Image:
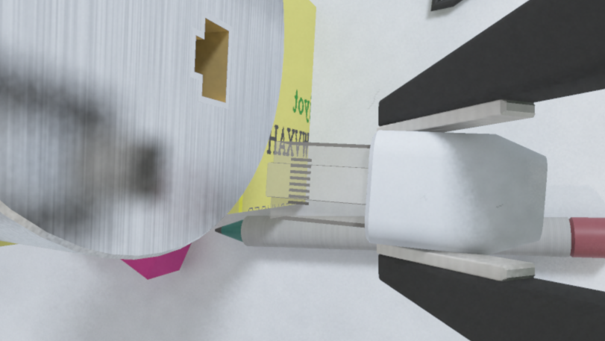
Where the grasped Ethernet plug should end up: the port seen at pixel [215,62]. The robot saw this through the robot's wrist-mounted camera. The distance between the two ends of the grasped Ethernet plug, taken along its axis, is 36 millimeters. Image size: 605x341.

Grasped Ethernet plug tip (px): [279, 180]
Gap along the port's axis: 12 mm
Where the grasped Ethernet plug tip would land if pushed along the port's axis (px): [212, 175]
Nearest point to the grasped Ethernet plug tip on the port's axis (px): [284, 59]
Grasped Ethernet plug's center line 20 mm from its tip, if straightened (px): [409, 189]
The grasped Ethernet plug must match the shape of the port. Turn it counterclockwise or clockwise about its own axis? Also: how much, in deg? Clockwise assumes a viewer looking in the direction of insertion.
Counterclockwise, 1.7°
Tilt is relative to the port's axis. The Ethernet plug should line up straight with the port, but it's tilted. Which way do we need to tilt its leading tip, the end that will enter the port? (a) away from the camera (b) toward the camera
a
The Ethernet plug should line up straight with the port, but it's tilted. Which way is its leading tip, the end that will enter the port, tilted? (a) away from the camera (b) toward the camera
b
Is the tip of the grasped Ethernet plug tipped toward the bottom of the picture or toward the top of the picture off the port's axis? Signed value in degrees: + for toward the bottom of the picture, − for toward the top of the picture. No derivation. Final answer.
-0.6
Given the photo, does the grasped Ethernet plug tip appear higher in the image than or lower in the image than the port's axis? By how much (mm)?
Lower, 18 mm
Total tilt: 3.9°
